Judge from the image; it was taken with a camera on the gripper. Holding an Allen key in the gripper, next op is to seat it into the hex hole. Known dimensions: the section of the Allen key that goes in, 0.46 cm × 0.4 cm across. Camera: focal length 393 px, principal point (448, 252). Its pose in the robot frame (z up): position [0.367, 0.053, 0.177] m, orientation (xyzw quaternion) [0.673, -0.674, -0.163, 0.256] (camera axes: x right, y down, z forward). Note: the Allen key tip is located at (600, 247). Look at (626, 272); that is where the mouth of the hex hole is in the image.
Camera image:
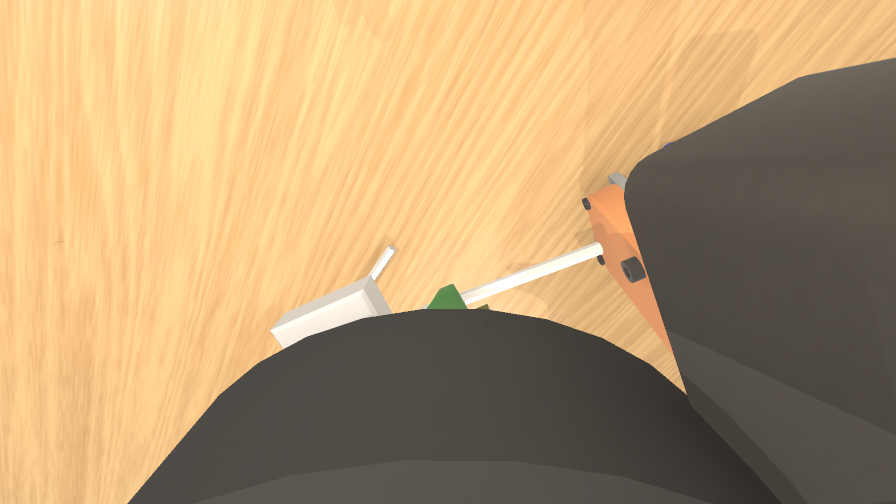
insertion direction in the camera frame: [0.91, -0.40, -0.14]
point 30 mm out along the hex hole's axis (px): (553, 302)
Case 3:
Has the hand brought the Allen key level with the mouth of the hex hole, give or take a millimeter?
no
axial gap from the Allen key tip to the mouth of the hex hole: 9 mm
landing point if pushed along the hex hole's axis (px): (625, 237)
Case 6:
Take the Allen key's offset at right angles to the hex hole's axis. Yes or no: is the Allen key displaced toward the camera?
Yes
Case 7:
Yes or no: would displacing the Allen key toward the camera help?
No
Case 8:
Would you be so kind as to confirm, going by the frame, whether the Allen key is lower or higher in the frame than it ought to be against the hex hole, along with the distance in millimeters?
Higher, 12 mm
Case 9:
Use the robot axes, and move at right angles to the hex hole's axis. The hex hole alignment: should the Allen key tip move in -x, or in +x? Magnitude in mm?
-x, 20 mm
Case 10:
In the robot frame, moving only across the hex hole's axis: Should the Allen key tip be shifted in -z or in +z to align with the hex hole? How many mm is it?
-z, 5 mm
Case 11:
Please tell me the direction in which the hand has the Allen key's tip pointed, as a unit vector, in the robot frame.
[0.39, -0.92, 0.00]
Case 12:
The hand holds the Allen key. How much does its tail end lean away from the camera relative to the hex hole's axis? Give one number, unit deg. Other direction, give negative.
-2
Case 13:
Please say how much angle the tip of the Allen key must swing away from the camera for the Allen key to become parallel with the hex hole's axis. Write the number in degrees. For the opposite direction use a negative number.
-2
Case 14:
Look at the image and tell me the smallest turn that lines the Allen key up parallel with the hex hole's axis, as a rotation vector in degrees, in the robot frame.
[0, 0, 3]
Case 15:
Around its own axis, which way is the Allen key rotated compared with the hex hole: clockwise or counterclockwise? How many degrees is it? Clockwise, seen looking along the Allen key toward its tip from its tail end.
Unclear from this view: somewhere between 13 deg counterclockwise and 47 deg counterclockwise. I'd look again from closer, or from another side.
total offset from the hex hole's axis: 22 mm
